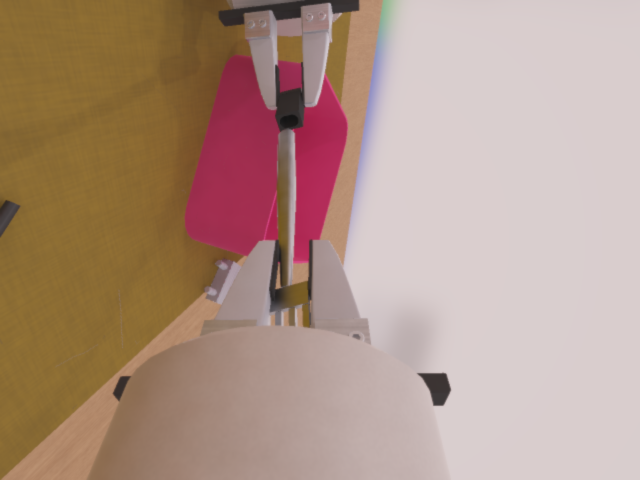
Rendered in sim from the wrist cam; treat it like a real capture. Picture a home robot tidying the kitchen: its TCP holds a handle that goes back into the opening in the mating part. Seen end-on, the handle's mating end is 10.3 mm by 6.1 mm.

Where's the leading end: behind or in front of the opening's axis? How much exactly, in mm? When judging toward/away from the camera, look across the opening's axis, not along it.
Behind, 4.0 mm

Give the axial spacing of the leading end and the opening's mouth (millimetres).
7.0 mm

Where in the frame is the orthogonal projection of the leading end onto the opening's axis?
(288, 126)

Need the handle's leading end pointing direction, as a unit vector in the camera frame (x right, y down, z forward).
[-0.06, -0.73, 0.68]

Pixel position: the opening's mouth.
(289, 121)

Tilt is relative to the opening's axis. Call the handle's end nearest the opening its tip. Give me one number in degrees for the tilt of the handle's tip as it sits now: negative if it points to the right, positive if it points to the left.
+4.5°

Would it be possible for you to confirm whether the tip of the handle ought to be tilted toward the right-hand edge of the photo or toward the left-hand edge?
It ought to be tilted toward the right-hand edge.

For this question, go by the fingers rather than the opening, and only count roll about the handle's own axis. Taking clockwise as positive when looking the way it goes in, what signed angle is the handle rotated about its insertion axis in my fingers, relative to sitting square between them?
-19.4°

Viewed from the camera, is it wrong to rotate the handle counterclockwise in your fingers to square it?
Yes

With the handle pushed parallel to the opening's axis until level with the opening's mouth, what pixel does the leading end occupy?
(286, 127)

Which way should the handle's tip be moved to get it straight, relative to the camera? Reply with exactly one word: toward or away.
away

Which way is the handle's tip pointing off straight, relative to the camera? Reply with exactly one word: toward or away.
toward

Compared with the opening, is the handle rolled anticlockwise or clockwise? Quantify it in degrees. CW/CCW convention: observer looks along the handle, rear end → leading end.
Anticlockwise, 7.0 degrees

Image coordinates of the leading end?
(286, 131)

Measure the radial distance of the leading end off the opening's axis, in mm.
4.1 mm

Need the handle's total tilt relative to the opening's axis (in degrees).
6.7 degrees
